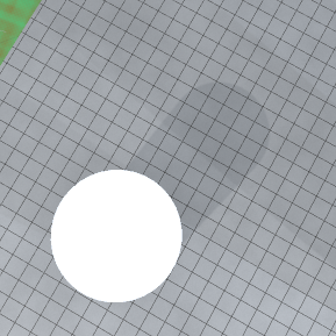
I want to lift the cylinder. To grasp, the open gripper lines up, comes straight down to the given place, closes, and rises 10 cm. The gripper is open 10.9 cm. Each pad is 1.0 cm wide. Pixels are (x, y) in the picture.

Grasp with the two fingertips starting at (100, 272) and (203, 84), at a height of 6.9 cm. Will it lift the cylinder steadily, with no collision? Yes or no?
No
